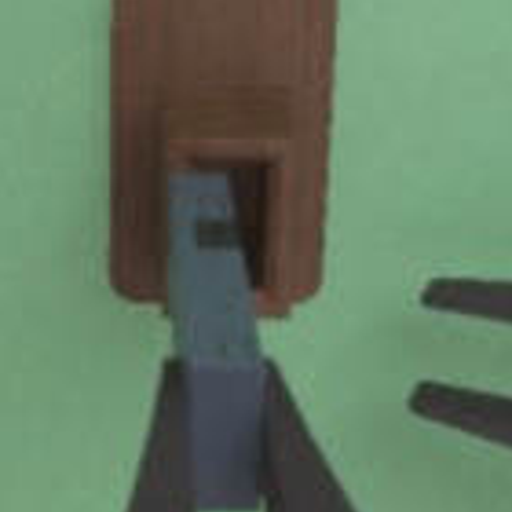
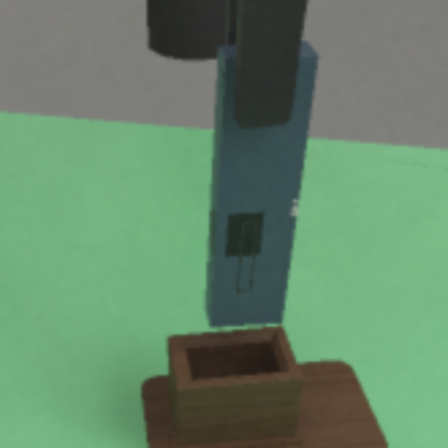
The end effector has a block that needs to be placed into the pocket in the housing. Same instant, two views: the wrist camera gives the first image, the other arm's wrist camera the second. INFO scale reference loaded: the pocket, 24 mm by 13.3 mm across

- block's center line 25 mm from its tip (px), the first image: (204, 287)
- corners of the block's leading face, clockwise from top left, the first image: (170, 172), (225, 173), (221, 284), (168, 284)
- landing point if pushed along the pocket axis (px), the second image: (241, 339)
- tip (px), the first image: (196, 229)
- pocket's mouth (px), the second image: (232, 355)
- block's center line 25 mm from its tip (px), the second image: (250, 238)
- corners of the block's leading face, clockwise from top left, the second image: (204, 309), (274, 304), (282, 324), (209, 328)
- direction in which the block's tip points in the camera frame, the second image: [0.04, 0.78, 0.63]
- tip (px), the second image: (242, 316)
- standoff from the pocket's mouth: 8.4 mm

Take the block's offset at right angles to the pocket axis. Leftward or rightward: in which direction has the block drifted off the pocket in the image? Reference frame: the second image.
Rightward

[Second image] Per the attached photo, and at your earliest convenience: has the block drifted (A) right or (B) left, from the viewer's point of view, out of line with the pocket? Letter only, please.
A
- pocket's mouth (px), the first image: (229, 231)

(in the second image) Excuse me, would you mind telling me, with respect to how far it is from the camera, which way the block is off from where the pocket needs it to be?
Too far from the camera

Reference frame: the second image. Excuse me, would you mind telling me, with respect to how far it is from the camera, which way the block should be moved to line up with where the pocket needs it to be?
Nearer the camera
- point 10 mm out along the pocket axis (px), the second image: (233, 327)
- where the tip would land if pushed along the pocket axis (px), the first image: (194, 210)

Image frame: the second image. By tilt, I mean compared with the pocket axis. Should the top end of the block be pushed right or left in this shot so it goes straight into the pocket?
Left.

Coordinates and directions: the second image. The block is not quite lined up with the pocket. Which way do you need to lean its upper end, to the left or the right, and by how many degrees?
To the left, 2°
